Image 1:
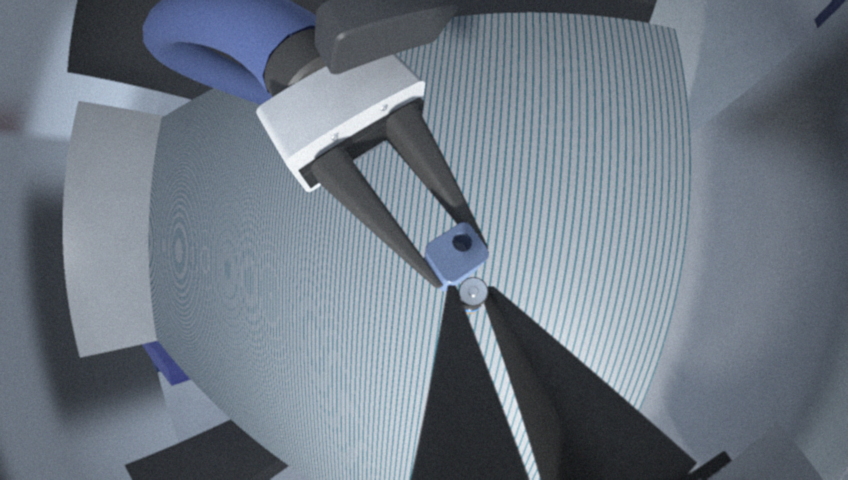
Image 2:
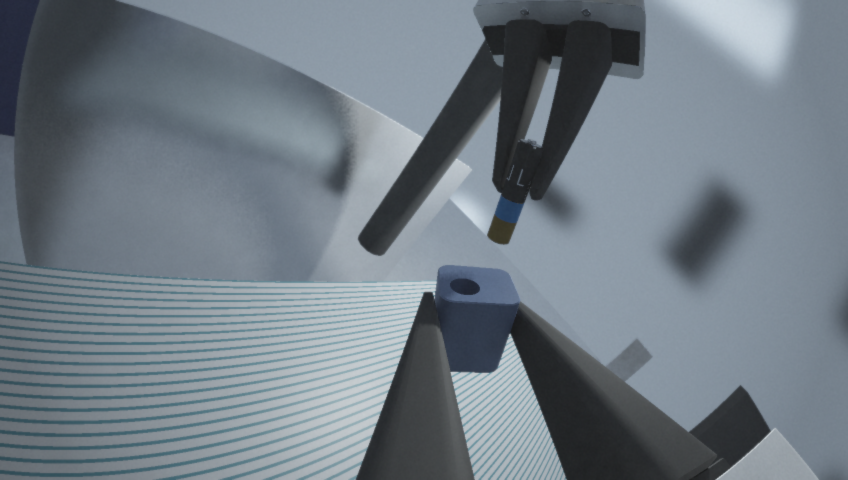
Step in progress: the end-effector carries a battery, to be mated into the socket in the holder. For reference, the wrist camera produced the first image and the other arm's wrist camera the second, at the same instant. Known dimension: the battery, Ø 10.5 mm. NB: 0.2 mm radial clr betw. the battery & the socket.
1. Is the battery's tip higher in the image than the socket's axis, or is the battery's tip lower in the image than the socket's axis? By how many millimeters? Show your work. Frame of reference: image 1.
Tip at (470, 303), socket at (462, 242)
Gap along the axis ≈ 7.3 mm
Pushed straight in, it lands at (468, 304)
Its miss has a component of 62.5 px down in the image
Scale that way ≈ 1.88 px/mm
Offset = 62.5 / 1.88 = 33.2 mm
=> Lower, 33.2 mm

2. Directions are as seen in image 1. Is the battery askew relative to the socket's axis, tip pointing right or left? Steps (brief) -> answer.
Tip at (470, 303)
30 mm back along its center line: (472, 296)
If it were straight, that would be at (484, 296)
The difference has a component of 11.6 px left
At about 2.48 px/mm, that's 11.6 / 2.48 = 4.7 mm
Its tail end leans asin(4.7 / 30) = 9° that way, so its tip points right
=> Right
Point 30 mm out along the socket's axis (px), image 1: (472, 222)
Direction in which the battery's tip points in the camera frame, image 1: [0.13, 0.29, 0.95]
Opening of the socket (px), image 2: (465, 286)
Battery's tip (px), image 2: (497, 238)
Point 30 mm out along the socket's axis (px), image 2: (478, 206)
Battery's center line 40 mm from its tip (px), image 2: (528, 152)
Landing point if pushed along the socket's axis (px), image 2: (494, 253)

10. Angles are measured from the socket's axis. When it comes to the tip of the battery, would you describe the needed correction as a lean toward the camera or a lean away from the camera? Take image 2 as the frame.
Toward

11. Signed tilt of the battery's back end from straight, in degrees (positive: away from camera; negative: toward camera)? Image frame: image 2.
-3°
